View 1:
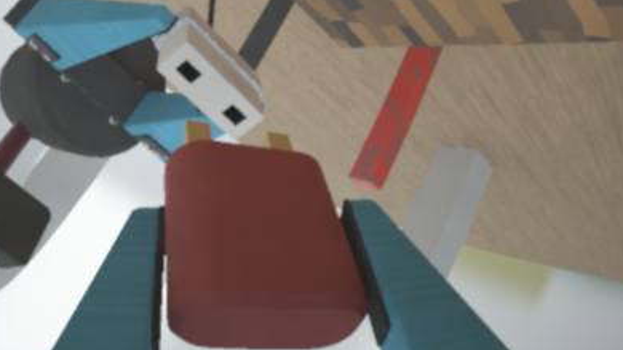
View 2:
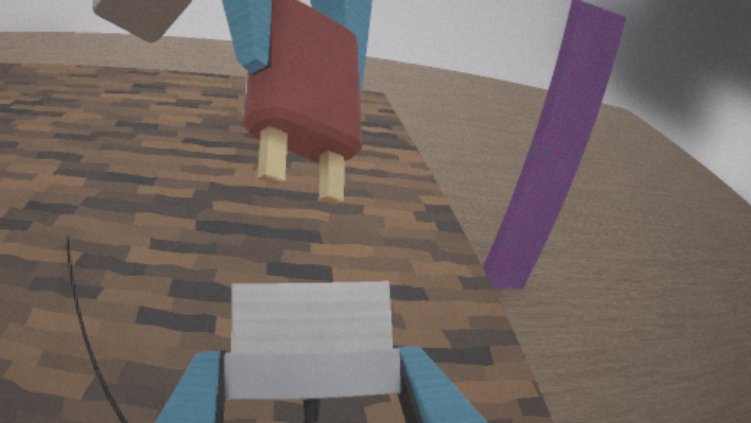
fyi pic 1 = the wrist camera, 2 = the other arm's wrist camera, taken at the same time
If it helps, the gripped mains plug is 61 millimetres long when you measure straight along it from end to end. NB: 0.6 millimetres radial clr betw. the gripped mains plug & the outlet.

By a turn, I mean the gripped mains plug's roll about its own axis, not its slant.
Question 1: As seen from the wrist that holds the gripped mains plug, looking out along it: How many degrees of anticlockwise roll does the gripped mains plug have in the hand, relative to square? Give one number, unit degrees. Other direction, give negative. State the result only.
-14
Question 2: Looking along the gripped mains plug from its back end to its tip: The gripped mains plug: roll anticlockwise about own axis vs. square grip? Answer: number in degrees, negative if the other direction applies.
-14
